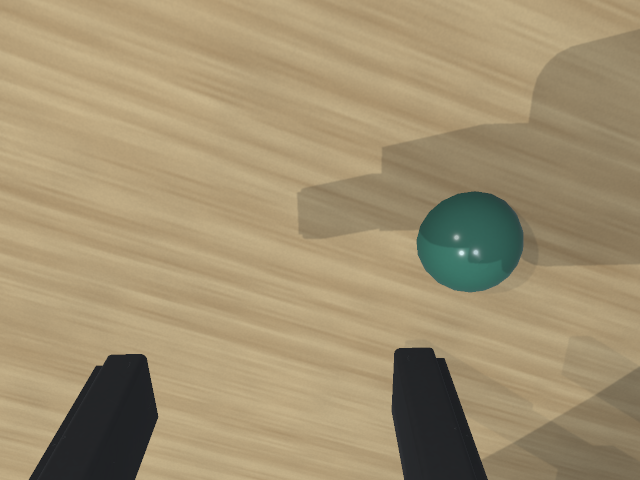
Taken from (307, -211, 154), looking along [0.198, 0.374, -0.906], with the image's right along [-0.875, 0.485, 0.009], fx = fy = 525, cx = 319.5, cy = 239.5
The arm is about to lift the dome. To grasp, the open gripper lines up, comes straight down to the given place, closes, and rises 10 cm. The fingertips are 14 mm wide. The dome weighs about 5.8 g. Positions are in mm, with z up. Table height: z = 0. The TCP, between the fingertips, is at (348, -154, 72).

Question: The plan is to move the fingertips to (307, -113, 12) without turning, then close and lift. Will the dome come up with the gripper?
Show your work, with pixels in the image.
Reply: Open fingertips: (393, 297) and (543, 294)
Their height above the table: 12 mm
Way in: clear.
The fingers overlap it by 3 mm from their tips.
They meet a corner or a slope.
That's too steep for friction to hold.
Answer: No

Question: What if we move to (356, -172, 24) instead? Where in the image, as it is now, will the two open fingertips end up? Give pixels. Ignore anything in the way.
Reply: (141, 233) and (315, 229)

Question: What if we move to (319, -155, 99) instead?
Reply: (263, 434) and (604, 426)

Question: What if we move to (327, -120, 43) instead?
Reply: (326, 369) and (505, 365)

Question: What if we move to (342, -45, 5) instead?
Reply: (384, 456) and (506, 453)
